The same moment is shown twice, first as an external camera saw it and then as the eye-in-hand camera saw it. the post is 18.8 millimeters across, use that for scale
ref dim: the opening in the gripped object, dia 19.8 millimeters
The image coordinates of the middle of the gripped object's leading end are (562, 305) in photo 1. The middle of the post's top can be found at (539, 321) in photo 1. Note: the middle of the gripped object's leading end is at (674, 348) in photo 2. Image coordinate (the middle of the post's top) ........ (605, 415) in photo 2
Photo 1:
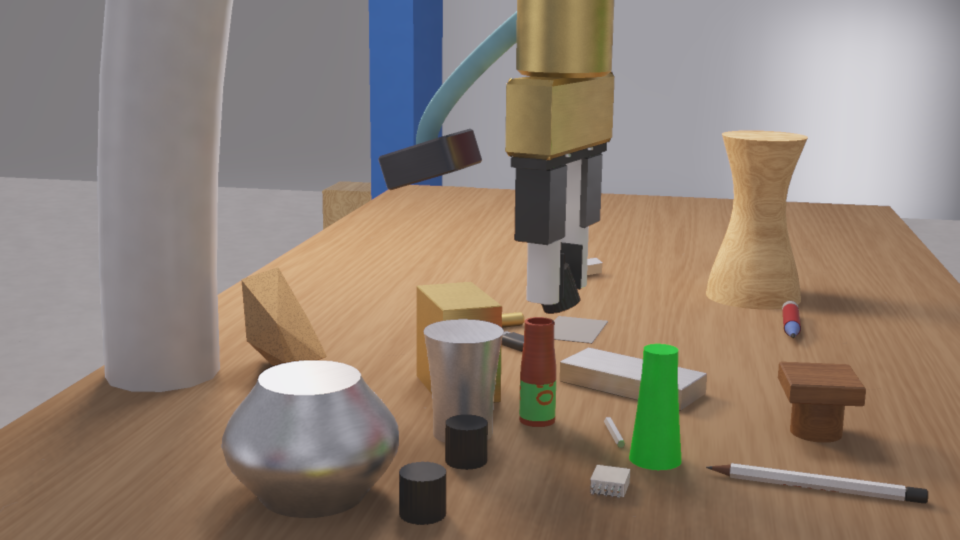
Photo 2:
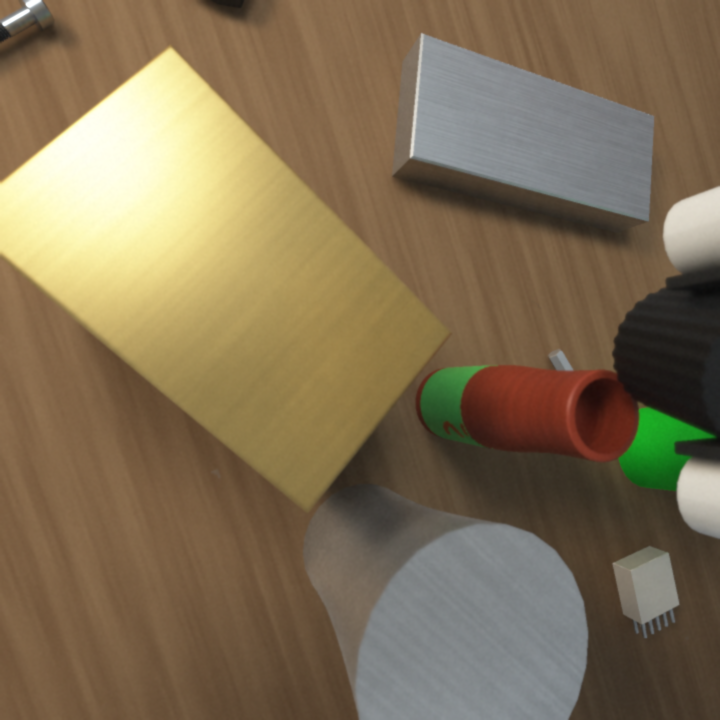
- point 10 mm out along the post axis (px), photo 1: (540, 305)
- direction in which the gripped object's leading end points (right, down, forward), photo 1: [0.34, 0.90, 0.28]
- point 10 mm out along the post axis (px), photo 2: (648, 419)
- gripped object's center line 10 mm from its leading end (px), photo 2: (712, 357)
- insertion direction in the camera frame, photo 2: [-0.32, 0.04, 0.95]
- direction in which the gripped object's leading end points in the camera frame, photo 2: [-0.04, -0.17, 0.98]
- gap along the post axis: 8.4 mm
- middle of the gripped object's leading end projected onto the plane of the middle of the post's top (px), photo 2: (637, 351)
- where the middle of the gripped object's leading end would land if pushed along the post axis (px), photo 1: (561, 318)
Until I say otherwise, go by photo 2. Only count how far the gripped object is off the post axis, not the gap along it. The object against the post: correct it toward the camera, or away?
toward the camera
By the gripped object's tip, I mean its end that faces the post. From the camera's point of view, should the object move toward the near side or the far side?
Toward the near side.
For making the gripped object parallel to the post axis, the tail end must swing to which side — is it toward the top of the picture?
yes
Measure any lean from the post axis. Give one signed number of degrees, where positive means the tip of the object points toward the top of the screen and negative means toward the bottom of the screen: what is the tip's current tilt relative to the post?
13
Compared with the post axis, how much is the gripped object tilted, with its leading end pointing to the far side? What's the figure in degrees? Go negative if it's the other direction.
+16
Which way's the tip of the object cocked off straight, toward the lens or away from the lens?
Away
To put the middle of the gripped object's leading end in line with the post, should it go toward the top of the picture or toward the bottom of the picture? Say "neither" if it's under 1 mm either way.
down
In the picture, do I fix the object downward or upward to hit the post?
Fix it downward in the picture.
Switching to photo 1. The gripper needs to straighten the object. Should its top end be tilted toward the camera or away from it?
away
